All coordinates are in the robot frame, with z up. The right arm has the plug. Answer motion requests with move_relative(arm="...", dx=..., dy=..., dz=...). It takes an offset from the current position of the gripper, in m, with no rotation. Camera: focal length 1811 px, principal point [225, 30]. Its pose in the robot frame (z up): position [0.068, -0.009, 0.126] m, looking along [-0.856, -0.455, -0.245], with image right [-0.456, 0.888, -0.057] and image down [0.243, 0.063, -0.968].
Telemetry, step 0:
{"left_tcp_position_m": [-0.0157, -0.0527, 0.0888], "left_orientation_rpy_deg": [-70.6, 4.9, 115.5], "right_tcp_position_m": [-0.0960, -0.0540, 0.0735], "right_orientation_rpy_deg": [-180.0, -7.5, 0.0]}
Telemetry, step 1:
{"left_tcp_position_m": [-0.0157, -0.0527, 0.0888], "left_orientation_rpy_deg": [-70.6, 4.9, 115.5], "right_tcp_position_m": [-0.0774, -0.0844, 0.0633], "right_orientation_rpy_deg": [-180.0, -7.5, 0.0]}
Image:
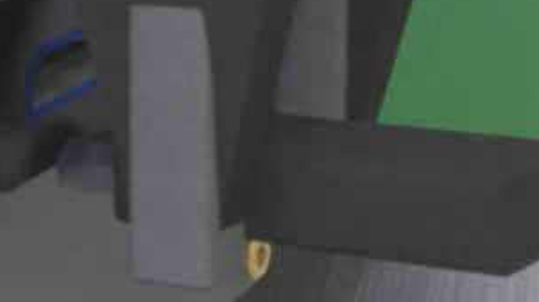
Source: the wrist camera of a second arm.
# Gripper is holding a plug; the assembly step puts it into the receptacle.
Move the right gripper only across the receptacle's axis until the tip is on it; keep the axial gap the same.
move_relative(arm="right", dx=0.0001, dy=0.0000, dz=0.0090)
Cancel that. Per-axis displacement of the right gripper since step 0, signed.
[0.0186, -0.0304, -0.0102]
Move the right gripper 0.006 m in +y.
move_relative(arm="right", dx=0.0000, dy=0.0060, dz=0.0000)
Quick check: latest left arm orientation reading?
[-70.6, 4.9, 115.5]
